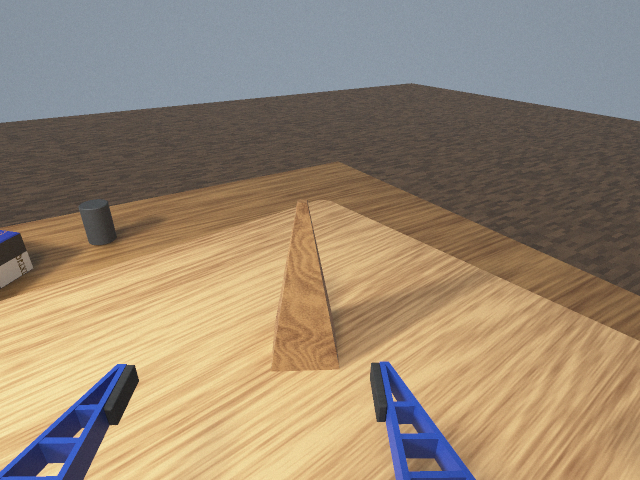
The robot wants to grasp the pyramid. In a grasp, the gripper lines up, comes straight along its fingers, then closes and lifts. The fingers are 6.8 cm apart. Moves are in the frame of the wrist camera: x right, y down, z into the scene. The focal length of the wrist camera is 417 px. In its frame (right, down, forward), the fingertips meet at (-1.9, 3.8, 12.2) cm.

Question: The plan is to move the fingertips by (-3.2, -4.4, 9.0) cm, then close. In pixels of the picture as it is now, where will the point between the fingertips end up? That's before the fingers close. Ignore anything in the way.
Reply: (220, 228)

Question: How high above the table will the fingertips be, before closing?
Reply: 7.9 cm

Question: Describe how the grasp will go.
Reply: A finger hits the pyramid on the way in.

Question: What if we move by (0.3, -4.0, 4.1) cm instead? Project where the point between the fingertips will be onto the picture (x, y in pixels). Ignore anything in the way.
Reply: (279, 236)

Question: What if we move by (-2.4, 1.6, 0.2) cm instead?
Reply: (175, 422)
